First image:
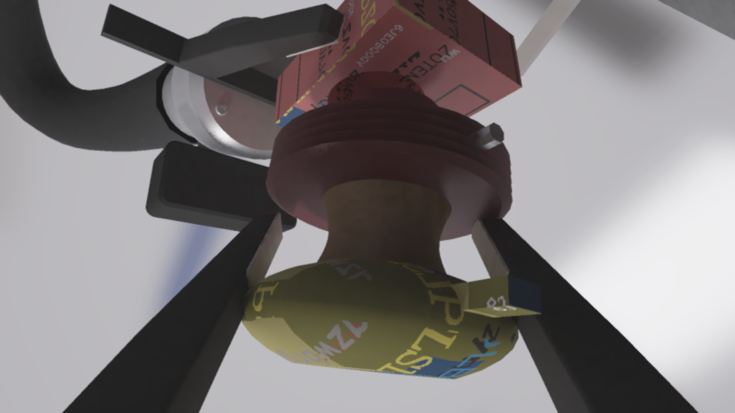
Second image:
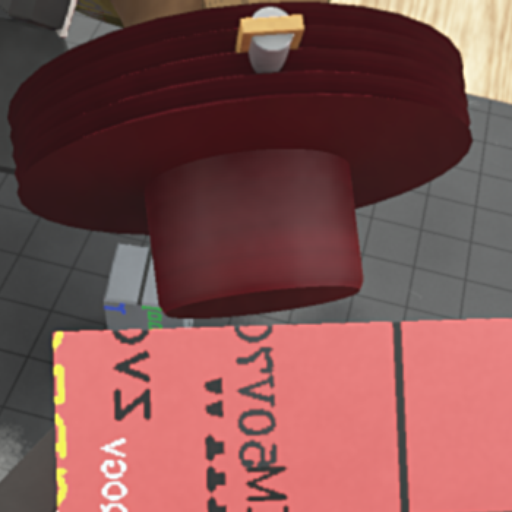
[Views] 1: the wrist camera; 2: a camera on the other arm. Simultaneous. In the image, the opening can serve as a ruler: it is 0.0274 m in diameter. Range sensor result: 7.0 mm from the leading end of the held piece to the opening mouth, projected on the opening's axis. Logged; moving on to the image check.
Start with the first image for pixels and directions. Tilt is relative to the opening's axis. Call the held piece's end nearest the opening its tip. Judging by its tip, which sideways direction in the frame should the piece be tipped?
Left
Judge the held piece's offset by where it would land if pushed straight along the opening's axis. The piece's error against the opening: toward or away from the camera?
Toward
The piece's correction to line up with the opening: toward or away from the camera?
Away
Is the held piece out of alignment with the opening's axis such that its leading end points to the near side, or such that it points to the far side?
Far side
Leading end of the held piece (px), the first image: (393, 118)
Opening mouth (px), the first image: (376, 103)
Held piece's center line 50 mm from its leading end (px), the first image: (377, 308)
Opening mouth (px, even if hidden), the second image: (253, 353)
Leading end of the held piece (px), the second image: (262, 303)
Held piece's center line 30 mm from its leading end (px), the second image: (234, 77)
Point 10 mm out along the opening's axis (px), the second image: (250, 274)
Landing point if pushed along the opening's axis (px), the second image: (264, 357)
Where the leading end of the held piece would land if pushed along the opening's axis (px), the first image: (392, 96)
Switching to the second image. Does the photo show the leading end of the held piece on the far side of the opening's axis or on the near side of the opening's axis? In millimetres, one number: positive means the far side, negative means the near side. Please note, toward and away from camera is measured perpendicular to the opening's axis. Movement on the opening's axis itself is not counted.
+5
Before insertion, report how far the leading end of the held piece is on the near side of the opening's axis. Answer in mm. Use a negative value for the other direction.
-5
